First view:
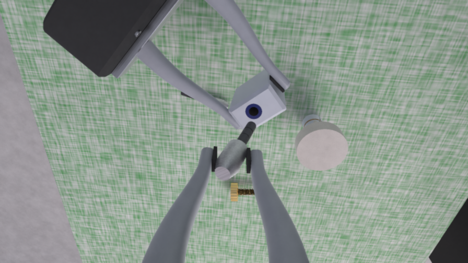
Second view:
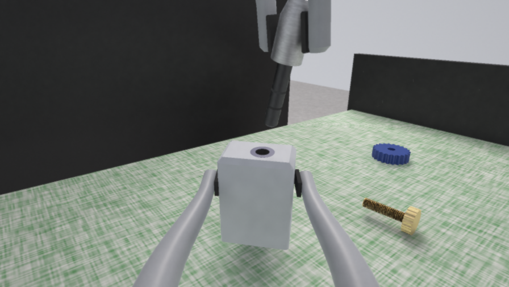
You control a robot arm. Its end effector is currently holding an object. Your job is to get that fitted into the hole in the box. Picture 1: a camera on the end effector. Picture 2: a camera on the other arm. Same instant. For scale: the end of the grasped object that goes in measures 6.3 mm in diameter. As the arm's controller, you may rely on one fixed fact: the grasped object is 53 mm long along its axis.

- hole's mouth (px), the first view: [253, 111]
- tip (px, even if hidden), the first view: [251, 125]
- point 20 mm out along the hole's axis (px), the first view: [252, 123]
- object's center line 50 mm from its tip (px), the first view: [224, 169]
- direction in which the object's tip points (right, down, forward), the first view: [0.33, -0.47, 0.82]
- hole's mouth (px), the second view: [262, 151]
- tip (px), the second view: [270, 124]
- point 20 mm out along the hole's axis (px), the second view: [263, 110]
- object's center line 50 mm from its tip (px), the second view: [299, 7]
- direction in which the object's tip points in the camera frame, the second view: [-0.19, 0.83, 0.52]
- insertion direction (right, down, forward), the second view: [0.00, 0.91, 0.42]
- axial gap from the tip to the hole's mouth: 12.5 mm
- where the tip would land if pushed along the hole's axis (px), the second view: [269, 149]
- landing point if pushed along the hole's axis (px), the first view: [253, 117]
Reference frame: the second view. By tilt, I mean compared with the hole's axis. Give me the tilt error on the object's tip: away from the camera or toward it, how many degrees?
Away from the camera, 7°
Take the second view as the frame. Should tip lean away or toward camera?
toward
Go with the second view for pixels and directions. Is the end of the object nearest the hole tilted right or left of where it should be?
left
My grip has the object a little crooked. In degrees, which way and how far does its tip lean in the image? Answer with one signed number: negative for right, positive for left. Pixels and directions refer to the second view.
11°
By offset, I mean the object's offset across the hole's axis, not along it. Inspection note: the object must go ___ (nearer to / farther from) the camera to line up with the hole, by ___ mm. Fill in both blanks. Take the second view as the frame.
Nearer to, 2.9 mm
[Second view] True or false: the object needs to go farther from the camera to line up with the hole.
False
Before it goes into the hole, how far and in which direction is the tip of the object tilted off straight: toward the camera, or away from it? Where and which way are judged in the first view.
4° toward the camera
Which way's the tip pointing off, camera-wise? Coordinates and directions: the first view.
Toward the camera.
